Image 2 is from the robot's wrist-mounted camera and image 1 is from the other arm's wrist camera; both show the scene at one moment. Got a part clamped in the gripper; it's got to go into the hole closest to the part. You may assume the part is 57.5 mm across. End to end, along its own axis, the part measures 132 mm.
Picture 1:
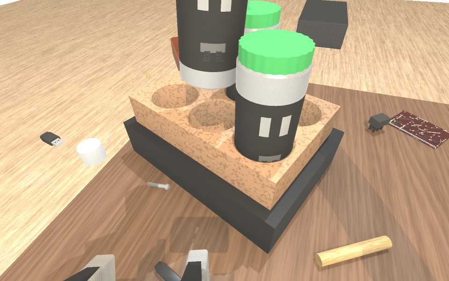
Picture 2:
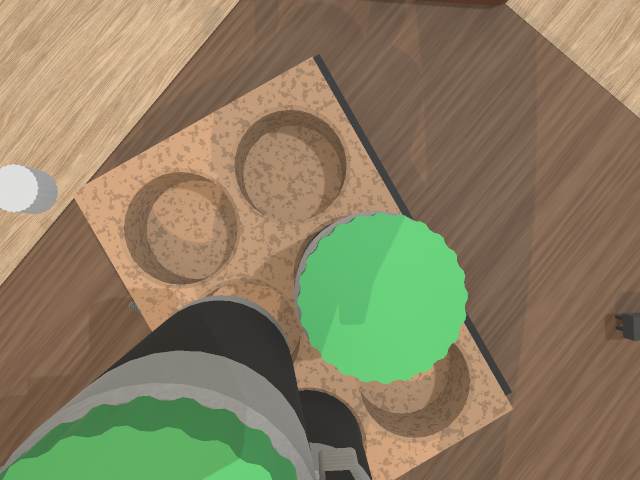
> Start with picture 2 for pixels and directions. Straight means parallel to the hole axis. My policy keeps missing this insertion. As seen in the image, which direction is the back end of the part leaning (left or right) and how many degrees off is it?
Right, 5 degrees

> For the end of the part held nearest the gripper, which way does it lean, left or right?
right

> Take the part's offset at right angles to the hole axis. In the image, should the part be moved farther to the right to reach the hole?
Yes
